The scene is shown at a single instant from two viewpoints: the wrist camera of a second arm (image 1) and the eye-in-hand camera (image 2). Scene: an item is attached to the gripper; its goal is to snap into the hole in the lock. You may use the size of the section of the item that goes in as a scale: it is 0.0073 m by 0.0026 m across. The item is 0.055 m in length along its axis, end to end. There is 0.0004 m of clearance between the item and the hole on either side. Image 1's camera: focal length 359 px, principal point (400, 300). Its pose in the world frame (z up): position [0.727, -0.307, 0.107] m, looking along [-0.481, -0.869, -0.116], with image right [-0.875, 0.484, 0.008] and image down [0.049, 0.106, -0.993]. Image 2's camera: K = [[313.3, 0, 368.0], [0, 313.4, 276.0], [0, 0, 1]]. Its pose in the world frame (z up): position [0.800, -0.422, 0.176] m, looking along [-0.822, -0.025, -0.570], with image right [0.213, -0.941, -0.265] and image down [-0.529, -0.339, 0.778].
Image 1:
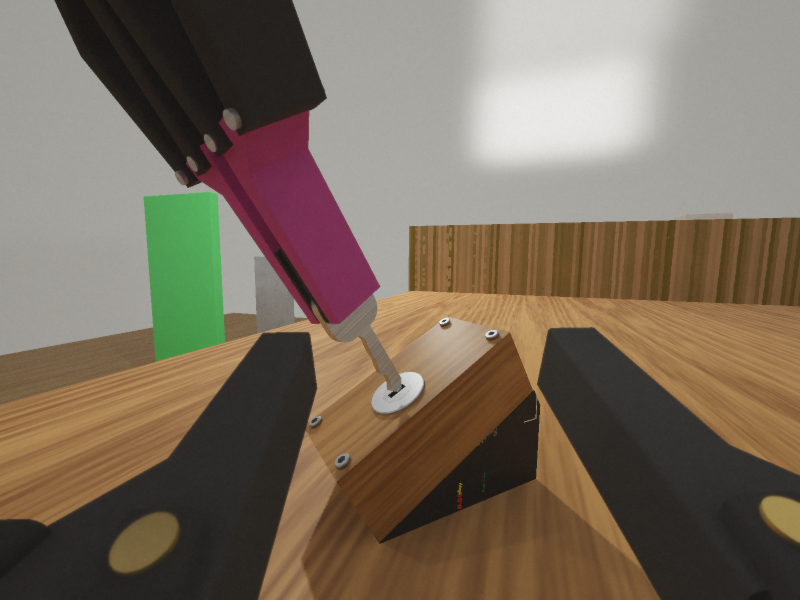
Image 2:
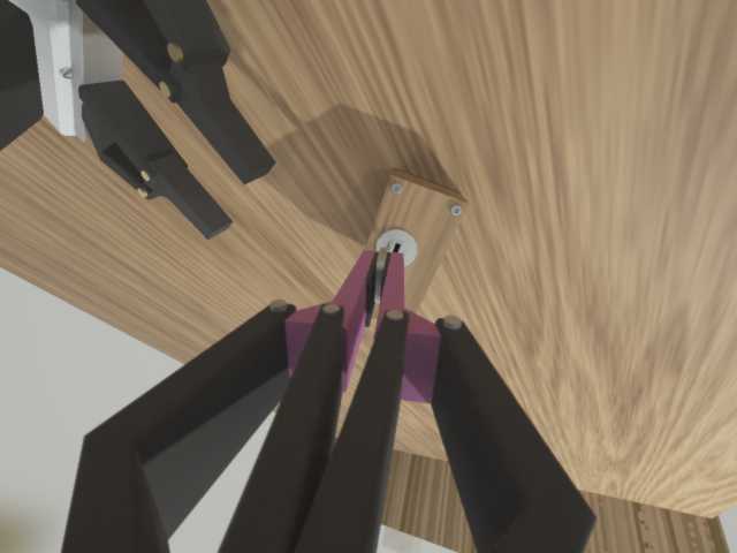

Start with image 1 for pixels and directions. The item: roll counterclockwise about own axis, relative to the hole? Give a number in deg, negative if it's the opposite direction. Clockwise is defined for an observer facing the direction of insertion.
17
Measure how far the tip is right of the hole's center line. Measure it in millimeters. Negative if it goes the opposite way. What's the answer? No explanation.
0.5
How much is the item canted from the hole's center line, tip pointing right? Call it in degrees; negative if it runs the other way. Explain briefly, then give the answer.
Tip at (397, 389)
30 mm back along its center line: (362, 332)
If it were straight, that would be at (364, 330)
The difference has a component of 2.1 px left
At about 2.63 px/mm, that's 2.1 / 2.63 = 0.8 mm
Its back end leans asin(0.8 / 30) = 2° that way, so its tip points right
Answer: 2
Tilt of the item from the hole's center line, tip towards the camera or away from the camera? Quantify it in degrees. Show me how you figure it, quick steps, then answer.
If it were straight, the item would be seen about 58° from end-on
It's seen about 56° from end-on
Its back end leans 58 - 56 = 2° towards the camera, so its tip points away from the camera
Answer: away, 2°
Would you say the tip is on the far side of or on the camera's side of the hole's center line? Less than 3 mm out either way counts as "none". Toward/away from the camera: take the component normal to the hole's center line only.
camera's side
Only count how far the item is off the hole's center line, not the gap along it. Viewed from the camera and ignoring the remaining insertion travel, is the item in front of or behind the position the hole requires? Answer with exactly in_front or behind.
in_front
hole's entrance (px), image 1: (396, 390)
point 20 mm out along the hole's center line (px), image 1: (375, 354)
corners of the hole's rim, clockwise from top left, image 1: (387, 395), (402, 383), (406, 386), (391, 398)
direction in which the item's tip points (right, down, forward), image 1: [0.44, 0.82, 0.37]
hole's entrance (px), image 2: (396, 249)
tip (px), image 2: (389, 247)
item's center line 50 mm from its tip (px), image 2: (380, 280)
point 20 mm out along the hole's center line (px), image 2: (394, 261)
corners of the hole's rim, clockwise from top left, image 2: (395, 242), (401, 244), (396, 256), (391, 254)
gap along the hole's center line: 3.3 mm
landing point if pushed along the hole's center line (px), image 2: (389, 245)
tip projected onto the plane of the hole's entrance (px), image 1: (400, 395)
